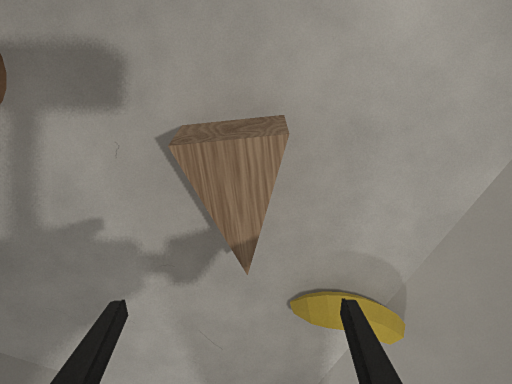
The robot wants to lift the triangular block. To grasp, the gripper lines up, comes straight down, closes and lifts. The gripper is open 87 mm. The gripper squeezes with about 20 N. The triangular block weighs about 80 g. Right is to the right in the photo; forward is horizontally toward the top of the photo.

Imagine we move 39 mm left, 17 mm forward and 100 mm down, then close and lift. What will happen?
A finger hits the triangular block on the way in.
